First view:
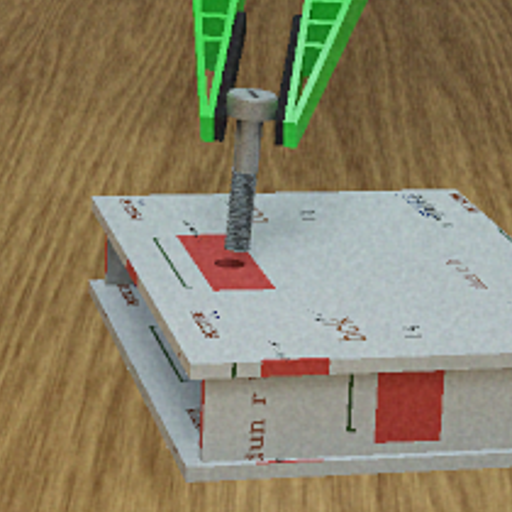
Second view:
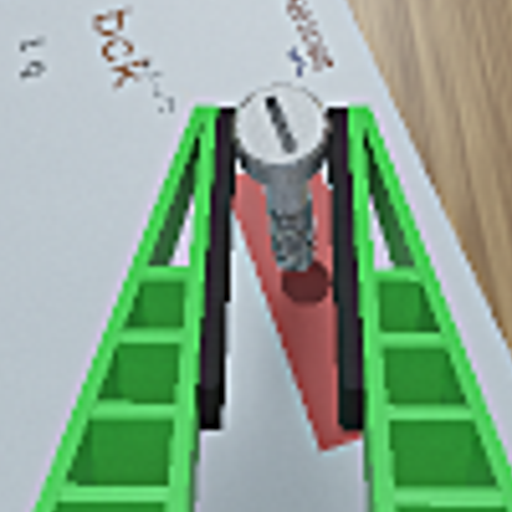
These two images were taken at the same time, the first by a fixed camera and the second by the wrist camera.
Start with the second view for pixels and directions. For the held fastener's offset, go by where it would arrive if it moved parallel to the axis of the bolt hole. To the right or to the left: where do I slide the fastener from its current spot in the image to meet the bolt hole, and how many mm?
To the right, 1.7 mm
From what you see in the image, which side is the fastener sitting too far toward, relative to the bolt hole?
The left
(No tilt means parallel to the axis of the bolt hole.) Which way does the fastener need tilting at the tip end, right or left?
Left
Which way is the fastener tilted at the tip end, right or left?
Right
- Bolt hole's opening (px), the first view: [229, 263]
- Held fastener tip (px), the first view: [236, 248]
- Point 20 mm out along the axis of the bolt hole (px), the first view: [233, 177]
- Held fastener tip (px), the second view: [294, 253]
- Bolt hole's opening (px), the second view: [306, 281]
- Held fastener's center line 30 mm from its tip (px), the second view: [282, 147]
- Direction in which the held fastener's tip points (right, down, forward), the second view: [0.07, 0.60, 0.80]
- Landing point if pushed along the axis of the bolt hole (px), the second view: [294, 266]
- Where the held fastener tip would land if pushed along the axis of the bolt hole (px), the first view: [235, 267]
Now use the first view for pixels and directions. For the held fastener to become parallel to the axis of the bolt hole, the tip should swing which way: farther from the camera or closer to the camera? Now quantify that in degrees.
Farther, 1 deg
